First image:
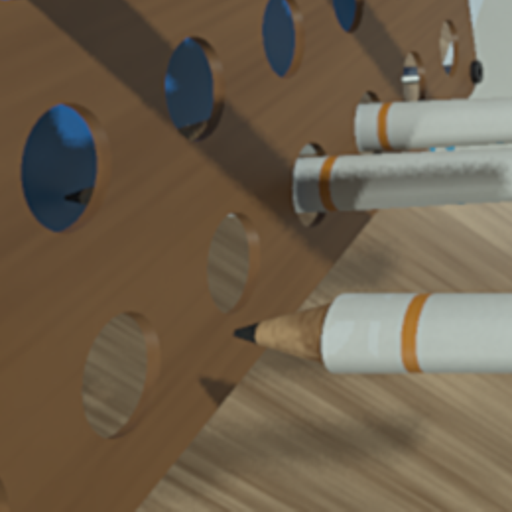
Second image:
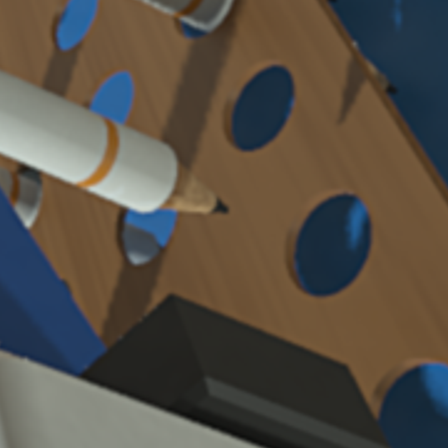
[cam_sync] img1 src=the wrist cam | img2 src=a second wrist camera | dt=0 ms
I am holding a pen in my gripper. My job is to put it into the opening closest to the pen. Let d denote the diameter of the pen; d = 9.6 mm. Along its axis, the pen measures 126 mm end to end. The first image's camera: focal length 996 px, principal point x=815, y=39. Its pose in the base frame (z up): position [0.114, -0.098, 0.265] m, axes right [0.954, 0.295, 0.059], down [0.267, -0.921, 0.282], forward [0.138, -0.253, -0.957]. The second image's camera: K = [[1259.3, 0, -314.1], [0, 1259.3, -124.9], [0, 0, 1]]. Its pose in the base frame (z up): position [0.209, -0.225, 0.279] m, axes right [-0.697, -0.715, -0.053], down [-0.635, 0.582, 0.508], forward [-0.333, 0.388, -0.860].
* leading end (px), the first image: x=235, y=333
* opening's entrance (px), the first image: x=123, y=374
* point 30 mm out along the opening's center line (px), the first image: x=370, y=359
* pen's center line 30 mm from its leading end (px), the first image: x=474, y=333
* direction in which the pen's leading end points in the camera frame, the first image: [-1.00, 0.00, 0.00]
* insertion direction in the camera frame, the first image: [-1.00, 0.05, -0.05]
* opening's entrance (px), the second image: x=326, y=242
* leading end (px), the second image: x=226, y=210
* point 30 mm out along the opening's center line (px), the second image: x=143, y=160
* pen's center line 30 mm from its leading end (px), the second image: x=48, y=132
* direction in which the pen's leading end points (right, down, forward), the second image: [0.88, 0.40, 0.25]
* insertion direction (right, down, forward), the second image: [0.89, 0.41, 0.19]
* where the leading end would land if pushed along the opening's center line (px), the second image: x=303, y=244
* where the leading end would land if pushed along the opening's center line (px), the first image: x=128, y=339

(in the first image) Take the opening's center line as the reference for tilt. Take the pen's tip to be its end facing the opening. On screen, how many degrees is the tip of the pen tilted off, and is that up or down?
3°, up

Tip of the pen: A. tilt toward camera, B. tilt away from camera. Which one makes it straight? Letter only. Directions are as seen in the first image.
A

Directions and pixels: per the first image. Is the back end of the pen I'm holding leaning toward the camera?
Yes.

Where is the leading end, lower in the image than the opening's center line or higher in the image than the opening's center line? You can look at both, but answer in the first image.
higher

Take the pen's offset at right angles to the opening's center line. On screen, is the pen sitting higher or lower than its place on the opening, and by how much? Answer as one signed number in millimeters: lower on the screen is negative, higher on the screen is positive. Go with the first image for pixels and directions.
+4.1 mm
